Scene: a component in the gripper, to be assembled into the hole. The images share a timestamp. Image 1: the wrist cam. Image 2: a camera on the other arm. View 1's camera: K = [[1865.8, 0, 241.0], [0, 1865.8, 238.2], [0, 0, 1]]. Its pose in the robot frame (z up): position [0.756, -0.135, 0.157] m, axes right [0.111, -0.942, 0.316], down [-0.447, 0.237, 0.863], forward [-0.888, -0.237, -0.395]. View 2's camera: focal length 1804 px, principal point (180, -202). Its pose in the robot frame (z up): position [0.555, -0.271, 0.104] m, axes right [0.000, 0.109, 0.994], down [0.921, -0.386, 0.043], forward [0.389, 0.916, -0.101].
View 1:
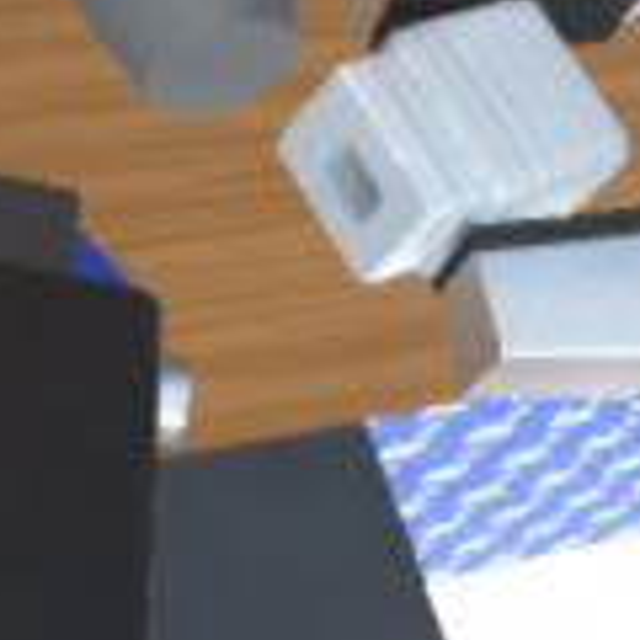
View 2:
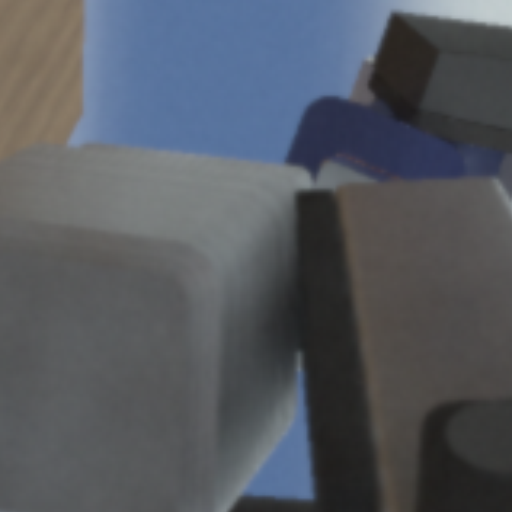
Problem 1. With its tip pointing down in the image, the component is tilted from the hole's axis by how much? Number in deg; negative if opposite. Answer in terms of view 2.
-6
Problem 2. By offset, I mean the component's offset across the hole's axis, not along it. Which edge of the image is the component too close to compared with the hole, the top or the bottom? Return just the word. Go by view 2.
bottom
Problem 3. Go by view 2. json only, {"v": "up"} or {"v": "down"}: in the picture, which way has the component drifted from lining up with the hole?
{"v": "down"}
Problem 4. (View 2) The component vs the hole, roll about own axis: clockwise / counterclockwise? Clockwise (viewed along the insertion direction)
Counterclockwise
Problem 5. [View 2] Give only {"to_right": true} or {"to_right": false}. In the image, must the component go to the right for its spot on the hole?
{"to_right": false}
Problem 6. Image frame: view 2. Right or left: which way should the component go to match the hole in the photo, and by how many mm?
Left, 3.8 mm
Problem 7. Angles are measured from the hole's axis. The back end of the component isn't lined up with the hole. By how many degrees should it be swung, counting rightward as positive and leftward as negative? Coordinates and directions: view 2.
+3°
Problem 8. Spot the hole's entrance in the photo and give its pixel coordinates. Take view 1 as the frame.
(349, 177)
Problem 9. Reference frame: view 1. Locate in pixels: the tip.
(127, 291)
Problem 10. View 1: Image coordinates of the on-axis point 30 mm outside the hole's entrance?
(52, 276)
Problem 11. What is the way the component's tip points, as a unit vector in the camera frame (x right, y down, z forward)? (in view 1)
[0.72, -0.17, 0.67]
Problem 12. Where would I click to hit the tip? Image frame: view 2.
(354, 198)
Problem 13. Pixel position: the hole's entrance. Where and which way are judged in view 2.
(190, 253)
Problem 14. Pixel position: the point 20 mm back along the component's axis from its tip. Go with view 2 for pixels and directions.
(397, 166)
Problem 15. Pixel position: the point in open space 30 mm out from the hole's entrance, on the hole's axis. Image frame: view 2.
(315, 147)
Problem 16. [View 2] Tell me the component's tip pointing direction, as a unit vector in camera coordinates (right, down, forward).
[-0.28, -0.08, -0.96]
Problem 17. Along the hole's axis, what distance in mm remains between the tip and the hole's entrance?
26.8 mm
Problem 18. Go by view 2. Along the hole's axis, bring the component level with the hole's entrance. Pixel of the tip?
(250, 305)
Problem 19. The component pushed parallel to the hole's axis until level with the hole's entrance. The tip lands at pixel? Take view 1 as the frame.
(390, 199)
